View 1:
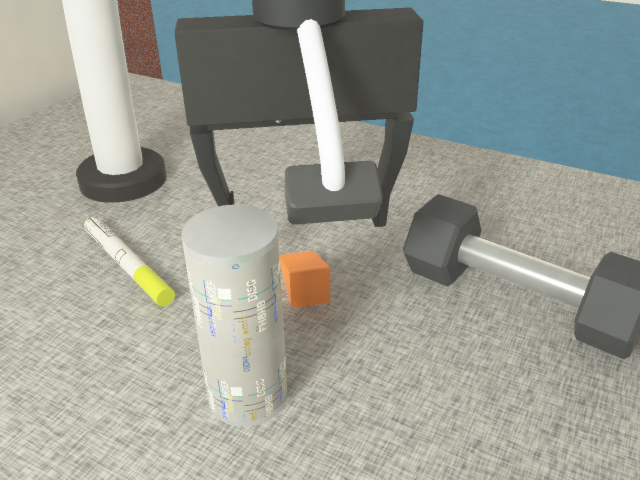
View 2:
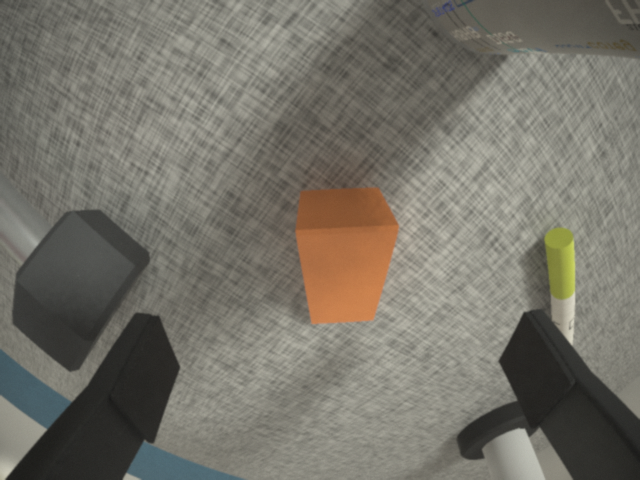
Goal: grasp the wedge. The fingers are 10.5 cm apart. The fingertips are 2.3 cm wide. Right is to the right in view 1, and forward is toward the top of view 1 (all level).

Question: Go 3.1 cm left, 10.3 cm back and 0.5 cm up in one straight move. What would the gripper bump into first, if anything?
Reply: The can
